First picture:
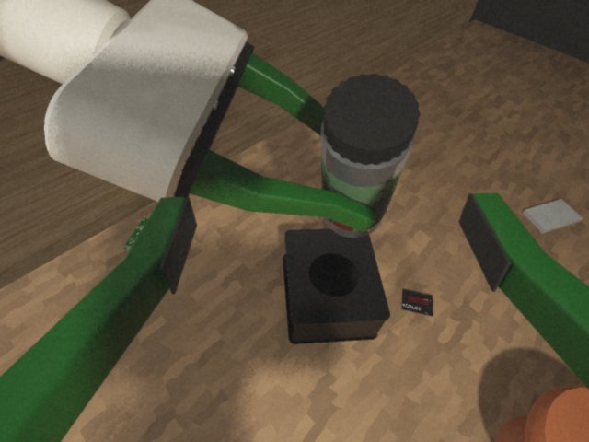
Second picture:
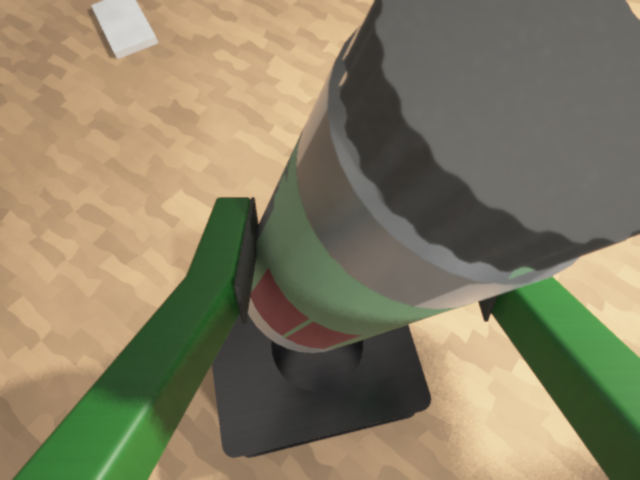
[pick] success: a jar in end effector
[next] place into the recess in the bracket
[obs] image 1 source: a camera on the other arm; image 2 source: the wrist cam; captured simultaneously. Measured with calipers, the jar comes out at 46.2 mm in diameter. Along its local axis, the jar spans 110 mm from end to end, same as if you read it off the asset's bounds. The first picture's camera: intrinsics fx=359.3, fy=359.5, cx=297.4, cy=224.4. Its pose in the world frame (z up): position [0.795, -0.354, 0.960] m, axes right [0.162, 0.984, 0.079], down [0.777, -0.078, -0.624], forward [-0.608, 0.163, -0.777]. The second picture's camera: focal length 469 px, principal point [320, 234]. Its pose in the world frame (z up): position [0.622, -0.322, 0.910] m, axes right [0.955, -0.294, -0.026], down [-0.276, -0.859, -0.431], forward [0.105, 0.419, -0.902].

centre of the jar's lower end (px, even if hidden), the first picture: [352, 209]
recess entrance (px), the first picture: [333, 274]
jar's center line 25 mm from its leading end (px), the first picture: [355, 194]
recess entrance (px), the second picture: [317, 342]
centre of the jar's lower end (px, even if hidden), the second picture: [308, 282]
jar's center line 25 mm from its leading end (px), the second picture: [331, 261]
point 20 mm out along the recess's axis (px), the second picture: [315, 333]
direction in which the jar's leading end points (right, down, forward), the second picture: [-0.28, 0.32, 0.90]
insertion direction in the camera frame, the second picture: [0.03, 0.43, 0.90]
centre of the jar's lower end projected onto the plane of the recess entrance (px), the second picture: [317, 343]
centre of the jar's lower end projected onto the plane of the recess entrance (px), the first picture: [333, 274]
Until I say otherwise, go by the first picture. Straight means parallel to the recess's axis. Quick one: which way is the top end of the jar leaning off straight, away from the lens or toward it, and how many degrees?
Toward the lens, 18°
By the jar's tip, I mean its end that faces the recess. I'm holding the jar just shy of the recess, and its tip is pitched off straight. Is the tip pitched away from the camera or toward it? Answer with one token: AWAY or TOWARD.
AWAY
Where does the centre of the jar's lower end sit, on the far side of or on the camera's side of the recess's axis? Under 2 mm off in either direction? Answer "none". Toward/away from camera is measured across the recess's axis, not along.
none
